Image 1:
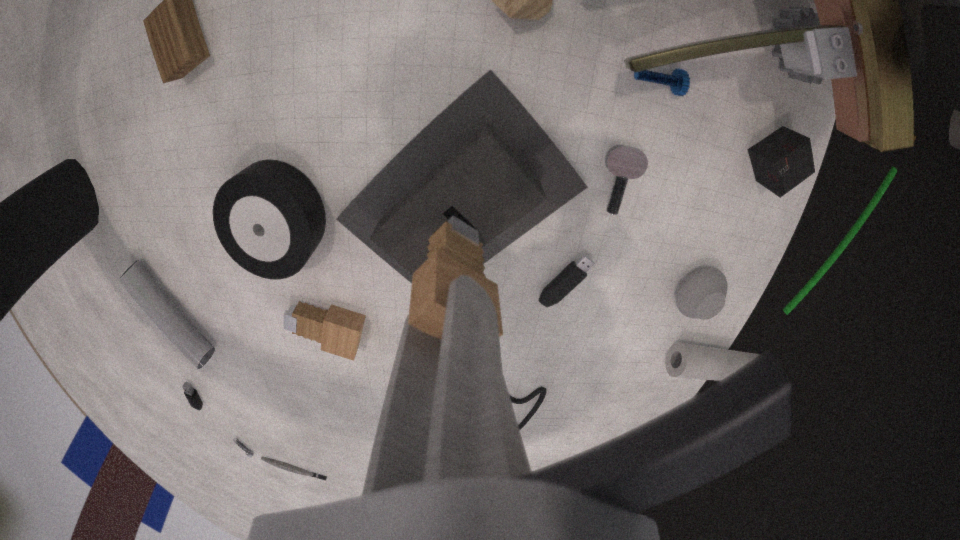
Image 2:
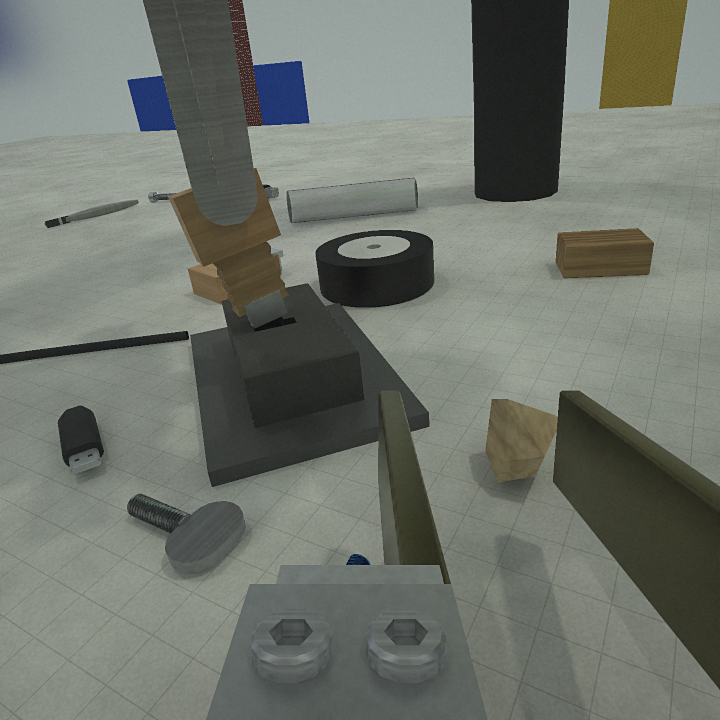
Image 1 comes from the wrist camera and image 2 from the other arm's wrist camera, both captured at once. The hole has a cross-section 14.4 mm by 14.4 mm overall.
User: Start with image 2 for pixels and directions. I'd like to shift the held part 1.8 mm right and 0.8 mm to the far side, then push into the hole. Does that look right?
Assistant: No. Swing the held part's tail end 11 deg right and 4 deg to the near side, pivoting on its tip. Turn it 7 deg clockwise, as seen from its tail end. Then make that move, and guide it straight in.
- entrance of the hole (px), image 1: (451, 228)
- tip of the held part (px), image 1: (455, 232)
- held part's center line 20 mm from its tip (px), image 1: (455, 268)
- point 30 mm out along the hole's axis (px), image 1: (445, 271)
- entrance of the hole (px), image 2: (272, 319)
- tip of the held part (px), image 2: (266, 317)
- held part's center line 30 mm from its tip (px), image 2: (232, 234)
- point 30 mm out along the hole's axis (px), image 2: (256, 234)
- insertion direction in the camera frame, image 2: [0.10, 0.88, 0.47]
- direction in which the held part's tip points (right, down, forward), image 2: [0.29, 0.86, 0.43]
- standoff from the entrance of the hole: 1.6 mm
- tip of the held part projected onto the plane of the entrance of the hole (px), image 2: (267, 321)
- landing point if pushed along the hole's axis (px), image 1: (456, 230)
